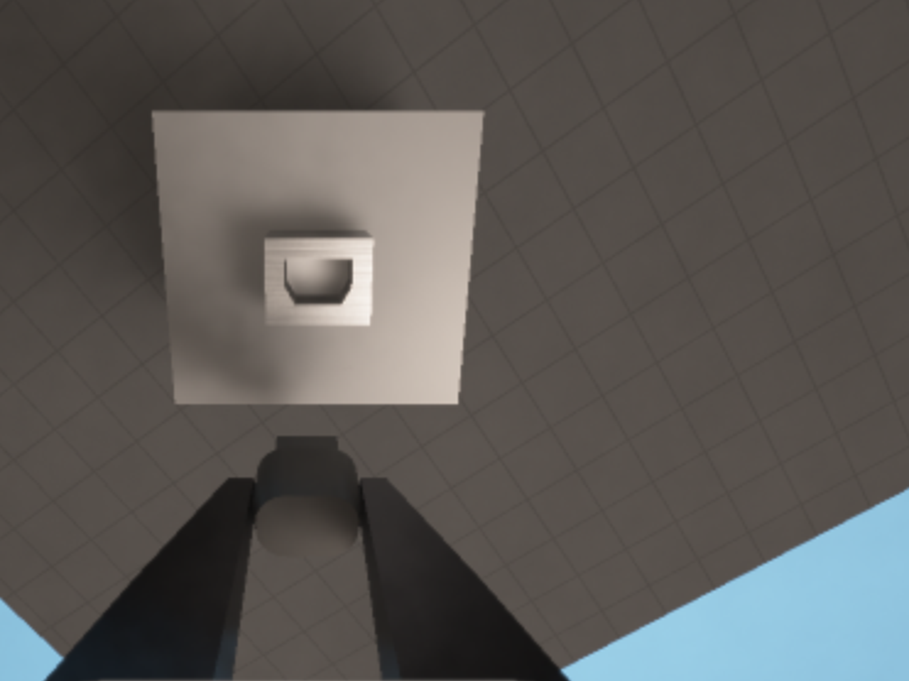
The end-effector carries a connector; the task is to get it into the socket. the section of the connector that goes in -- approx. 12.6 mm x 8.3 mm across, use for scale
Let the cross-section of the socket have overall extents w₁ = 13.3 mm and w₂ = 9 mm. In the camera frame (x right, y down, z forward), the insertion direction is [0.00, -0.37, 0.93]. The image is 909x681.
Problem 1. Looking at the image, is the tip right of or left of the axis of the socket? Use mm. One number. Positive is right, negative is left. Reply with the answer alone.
-3.3
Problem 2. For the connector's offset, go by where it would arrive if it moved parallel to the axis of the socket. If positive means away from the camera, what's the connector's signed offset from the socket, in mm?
+35.2 mm
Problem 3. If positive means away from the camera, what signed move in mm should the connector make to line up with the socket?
-35.2 mm
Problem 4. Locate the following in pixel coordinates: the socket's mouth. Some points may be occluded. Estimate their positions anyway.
(318, 282)
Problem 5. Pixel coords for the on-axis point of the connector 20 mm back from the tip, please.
(307, 497)
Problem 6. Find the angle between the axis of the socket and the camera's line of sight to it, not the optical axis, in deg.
8.7
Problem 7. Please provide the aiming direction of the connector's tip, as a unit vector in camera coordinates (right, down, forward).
[0.00, -0.38, 0.93]
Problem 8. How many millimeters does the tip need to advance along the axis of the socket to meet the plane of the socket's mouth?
Hard to tell from nearly end-on: roughly 0 to 10 mm. A side view would settle it.
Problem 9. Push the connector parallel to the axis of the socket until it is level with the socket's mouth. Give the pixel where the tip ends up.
(306, 448)
